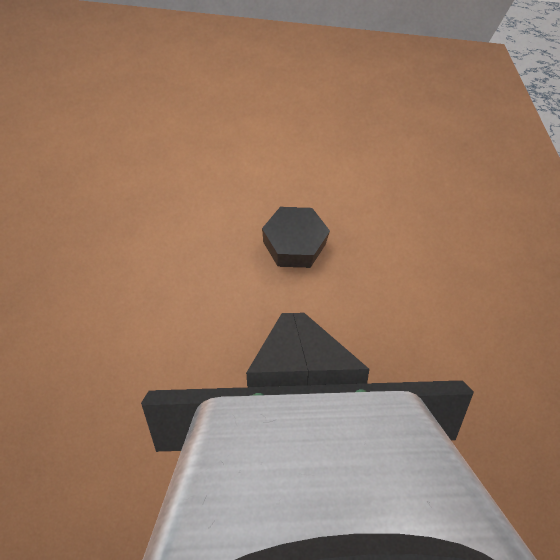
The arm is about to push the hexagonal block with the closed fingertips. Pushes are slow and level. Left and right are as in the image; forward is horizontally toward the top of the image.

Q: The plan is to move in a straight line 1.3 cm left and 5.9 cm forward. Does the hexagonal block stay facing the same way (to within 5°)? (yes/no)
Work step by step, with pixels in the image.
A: The push goes from (292, 319) to (274, 242).
In the image, it goes mostly up.
The center of mass is at (295, 236).
The push's line passes left of the center of mass.
Pushing up, left of the center of mass, turns it clockwise.
Answer: no
